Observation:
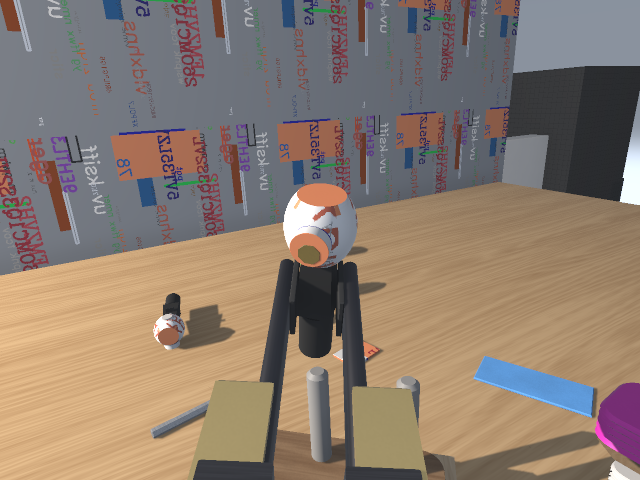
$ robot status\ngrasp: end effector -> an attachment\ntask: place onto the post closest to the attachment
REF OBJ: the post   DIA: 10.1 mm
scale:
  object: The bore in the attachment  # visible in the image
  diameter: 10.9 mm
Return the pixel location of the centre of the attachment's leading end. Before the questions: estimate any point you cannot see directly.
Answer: (315, 345)
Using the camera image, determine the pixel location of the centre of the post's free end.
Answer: (317, 370)
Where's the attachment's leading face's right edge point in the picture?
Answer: (331, 345)
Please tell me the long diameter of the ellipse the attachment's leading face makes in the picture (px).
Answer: 33 px
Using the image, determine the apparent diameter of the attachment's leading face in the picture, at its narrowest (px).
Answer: 25 px
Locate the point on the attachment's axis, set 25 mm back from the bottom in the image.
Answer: (317, 303)
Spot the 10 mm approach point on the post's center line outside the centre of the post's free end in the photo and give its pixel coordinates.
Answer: (316, 352)
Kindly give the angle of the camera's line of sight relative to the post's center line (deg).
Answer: 53°
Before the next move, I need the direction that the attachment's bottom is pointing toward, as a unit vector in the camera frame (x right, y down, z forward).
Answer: [-0.04, 0.83, 0.56]
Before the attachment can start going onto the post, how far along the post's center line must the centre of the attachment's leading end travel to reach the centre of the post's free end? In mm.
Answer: 15.8 mm
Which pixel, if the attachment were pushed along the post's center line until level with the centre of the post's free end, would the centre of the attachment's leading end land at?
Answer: (316, 375)
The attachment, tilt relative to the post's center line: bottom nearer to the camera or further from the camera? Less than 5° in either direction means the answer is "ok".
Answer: Further
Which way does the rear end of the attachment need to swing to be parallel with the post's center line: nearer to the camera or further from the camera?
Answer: Further
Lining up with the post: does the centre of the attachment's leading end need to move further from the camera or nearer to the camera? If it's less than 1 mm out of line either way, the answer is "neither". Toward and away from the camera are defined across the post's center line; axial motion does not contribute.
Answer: Further
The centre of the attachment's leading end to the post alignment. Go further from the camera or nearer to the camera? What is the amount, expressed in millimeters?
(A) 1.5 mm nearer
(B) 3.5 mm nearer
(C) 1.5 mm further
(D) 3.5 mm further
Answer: D
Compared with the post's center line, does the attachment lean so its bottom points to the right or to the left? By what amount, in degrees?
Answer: Left, 4°
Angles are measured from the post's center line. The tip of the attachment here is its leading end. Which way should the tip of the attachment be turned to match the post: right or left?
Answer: Right
